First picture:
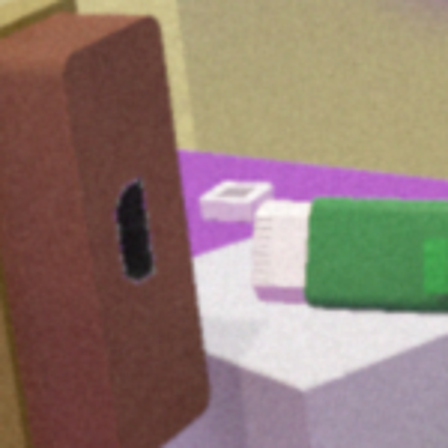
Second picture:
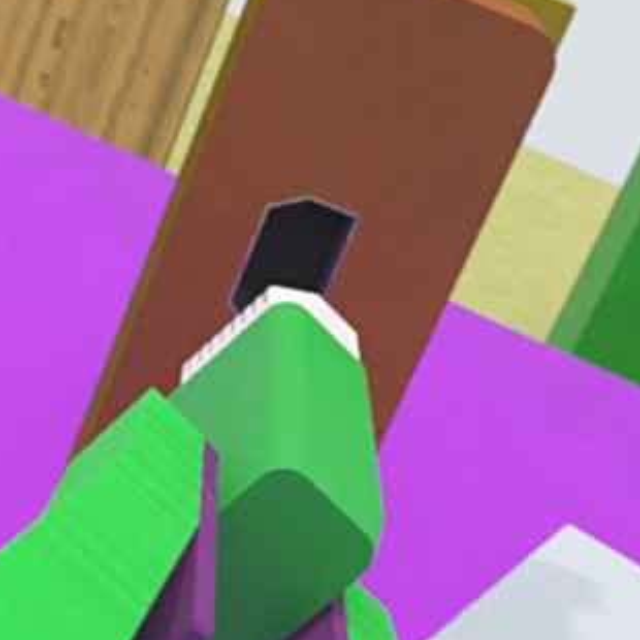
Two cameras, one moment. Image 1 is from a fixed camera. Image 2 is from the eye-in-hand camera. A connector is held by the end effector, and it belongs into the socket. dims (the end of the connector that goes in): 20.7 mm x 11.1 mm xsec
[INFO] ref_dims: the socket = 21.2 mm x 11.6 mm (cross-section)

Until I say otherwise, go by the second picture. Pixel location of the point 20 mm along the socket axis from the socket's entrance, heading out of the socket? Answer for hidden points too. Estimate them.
(278, 316)
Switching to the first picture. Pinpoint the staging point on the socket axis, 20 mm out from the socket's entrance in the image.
(217, 239)
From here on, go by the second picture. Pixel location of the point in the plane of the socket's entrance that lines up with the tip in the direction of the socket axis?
(277, 279)
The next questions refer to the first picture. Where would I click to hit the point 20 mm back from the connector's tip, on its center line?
(353, 255)
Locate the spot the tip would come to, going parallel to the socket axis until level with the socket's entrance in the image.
(133, 243)
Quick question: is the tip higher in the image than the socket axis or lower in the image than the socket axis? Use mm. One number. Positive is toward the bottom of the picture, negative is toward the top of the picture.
2.0
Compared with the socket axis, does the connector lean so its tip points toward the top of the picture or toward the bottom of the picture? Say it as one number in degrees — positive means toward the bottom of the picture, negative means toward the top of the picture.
1
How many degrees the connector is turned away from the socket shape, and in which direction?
25° clockwise
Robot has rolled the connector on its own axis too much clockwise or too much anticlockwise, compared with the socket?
clockwise
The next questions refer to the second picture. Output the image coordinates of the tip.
(260, 357)
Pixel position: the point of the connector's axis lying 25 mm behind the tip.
(256, 445)
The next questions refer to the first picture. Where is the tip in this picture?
(263, 251)
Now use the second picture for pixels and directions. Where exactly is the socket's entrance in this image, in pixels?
(288, 270)
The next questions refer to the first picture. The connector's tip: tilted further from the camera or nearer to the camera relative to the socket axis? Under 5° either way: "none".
none
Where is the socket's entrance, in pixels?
(133, 233)
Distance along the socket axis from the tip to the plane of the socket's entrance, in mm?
31.1 mm
